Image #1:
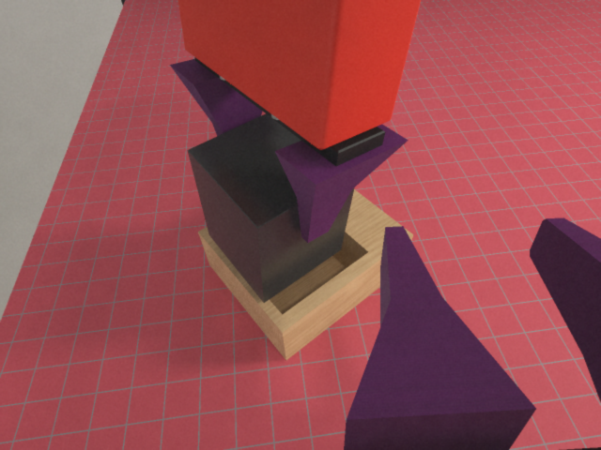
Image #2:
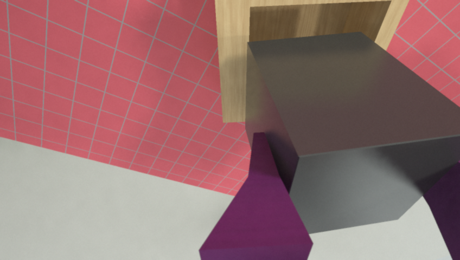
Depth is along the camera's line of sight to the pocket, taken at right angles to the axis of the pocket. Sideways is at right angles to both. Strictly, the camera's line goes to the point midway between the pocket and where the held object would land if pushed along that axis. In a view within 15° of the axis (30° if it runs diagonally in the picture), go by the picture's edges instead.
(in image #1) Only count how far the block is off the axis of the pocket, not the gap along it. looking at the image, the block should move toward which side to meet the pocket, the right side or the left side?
the right side
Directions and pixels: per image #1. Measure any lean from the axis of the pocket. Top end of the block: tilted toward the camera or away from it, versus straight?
Toward
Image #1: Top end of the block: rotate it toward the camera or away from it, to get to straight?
Away
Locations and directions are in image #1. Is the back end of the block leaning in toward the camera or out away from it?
toward
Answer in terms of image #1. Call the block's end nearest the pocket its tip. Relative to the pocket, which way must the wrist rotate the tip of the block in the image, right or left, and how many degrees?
Right, 3.3 degrees
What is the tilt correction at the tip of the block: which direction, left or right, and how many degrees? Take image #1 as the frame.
Right, 3.3°
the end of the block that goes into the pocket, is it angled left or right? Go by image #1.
left
